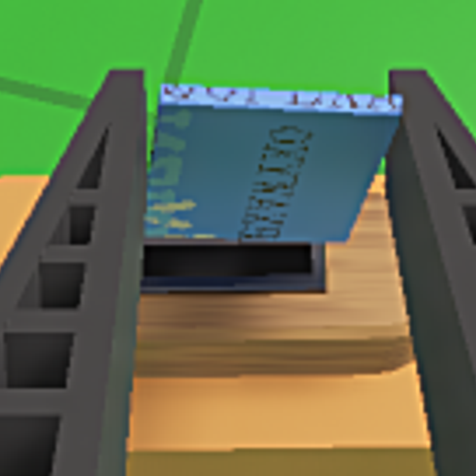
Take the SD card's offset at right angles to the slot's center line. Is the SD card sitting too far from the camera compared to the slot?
Yes

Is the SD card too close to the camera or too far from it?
Too far

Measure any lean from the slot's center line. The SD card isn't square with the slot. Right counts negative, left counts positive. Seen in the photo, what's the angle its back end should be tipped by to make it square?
4°

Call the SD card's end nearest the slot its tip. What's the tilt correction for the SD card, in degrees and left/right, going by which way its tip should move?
4° right

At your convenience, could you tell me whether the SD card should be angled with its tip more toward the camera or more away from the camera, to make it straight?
Away

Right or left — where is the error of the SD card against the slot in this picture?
Right

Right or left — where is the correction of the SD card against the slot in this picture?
Left

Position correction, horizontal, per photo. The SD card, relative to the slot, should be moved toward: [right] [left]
Left
